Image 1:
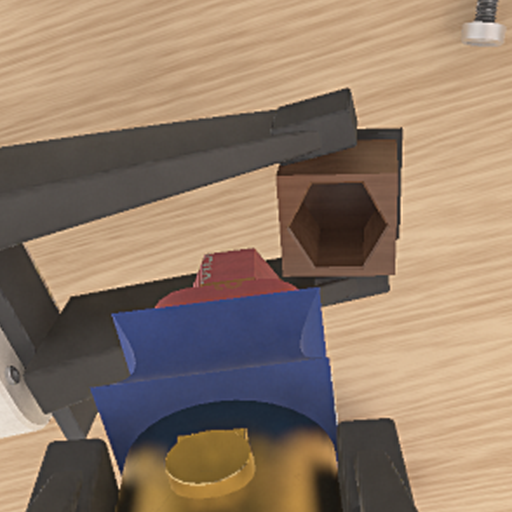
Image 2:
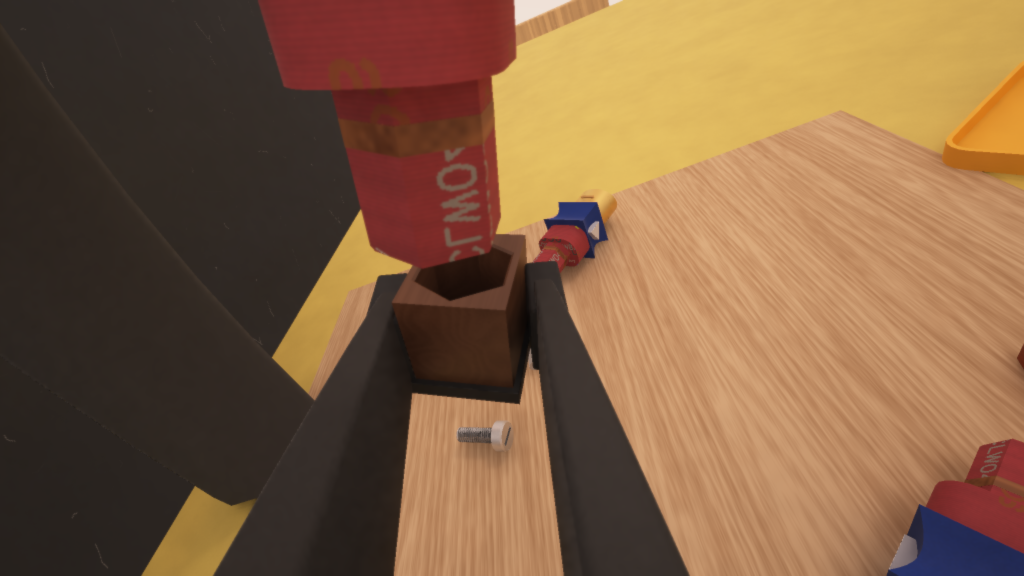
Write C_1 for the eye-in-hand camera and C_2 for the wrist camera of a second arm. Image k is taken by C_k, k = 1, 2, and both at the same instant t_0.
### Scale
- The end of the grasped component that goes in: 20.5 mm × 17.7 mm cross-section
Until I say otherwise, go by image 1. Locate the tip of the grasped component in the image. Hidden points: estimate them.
(236,288)
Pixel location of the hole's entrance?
(337,227)
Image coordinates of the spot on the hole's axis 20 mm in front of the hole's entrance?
(333,265)
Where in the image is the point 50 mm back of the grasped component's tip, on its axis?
(232,425)
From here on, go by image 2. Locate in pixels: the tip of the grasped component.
(439,236)
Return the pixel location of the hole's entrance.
(463,266)
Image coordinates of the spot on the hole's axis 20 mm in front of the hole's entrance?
(449,181)
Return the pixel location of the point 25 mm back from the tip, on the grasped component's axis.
(411,49)
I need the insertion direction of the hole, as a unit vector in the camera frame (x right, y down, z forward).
[0.07, 0.75, 0.65]
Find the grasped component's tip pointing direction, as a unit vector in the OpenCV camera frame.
[0.05, 0.83, 0.55]
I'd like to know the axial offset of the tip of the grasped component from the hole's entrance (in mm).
21.2 mm
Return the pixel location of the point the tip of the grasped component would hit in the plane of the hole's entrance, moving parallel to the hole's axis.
(459,334)
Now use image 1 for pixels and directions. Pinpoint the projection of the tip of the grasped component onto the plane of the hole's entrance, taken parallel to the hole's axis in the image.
(249,247)
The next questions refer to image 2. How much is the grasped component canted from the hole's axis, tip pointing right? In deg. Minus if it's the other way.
-2
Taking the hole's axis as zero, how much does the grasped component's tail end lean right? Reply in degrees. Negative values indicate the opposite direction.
2
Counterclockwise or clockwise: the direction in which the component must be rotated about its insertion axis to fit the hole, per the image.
clockwise
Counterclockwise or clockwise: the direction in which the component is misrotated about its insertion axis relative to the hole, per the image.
counterclockwise
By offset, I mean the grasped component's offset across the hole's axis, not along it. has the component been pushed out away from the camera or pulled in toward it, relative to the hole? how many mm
pulled in toward the camera, 20.8 mm
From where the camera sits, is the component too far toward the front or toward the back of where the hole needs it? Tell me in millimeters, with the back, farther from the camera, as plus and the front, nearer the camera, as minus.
-20.8 mm
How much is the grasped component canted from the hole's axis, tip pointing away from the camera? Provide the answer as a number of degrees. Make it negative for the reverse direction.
-7
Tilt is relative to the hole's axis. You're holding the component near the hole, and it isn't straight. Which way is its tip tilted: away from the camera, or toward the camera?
toward
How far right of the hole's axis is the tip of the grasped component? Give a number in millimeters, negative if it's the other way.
-3.3
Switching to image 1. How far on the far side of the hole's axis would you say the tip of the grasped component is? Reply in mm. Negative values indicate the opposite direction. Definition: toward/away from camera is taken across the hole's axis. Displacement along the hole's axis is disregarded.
9.7
